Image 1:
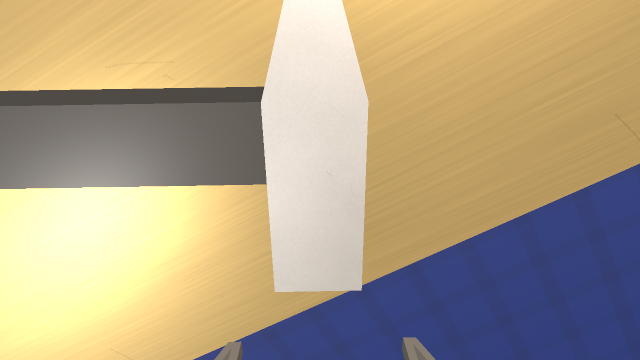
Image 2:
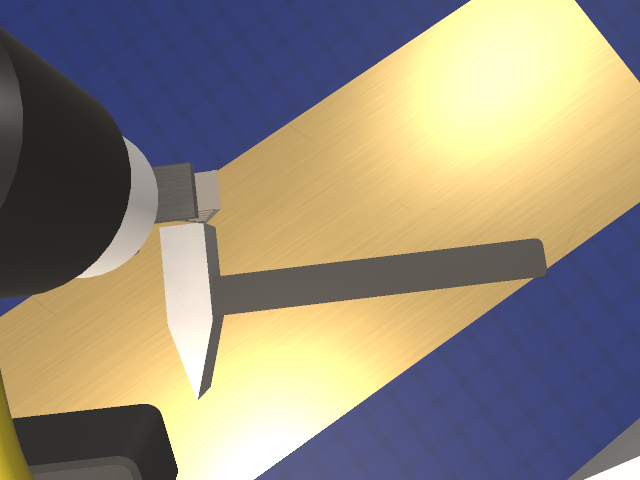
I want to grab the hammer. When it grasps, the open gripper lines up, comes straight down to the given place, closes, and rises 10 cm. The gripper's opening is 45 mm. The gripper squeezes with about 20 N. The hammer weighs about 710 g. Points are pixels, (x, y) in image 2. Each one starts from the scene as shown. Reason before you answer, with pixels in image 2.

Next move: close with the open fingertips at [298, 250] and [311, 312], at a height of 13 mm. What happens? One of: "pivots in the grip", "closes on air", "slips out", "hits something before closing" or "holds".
Way in: clear.
The fingers overlap it by 9 mm from their tips.
Width at the pads: 27 mm
Once gripped, the pads press on it head-on.
Weight: about 710 g
Center of mass: [216, 290], 63 mm horizontally from the middle of where it's gripped
That's more twist than the pads can resist.
Answer: pivots in the grip

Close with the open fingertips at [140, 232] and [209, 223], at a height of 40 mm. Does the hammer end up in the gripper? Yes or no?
Way in: clear.
Between the pads: nothing. They close 10 mm short of it.
Answer: No
